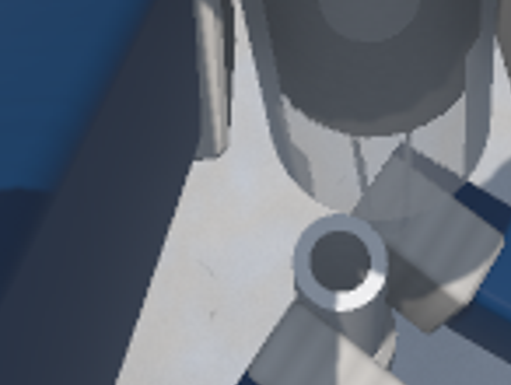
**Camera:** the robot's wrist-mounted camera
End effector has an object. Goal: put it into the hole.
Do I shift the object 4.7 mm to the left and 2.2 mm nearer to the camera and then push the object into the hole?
No. Tilt the object's back end 3 degrees to the right, pivoting on its tip. Then make that move, and guide it straight in.
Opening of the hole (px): x=340, y=261
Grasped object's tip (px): x=387, y=212
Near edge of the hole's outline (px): x=339, y=292
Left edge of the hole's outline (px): x=309, y=259
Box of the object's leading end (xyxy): [365, 190, 410, 235]
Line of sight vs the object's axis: 20 degrees
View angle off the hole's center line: 19 degrees
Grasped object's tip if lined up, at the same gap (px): x=339, y=232
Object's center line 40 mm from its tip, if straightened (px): x=398, y=25
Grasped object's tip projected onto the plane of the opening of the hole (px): x=386, y=242
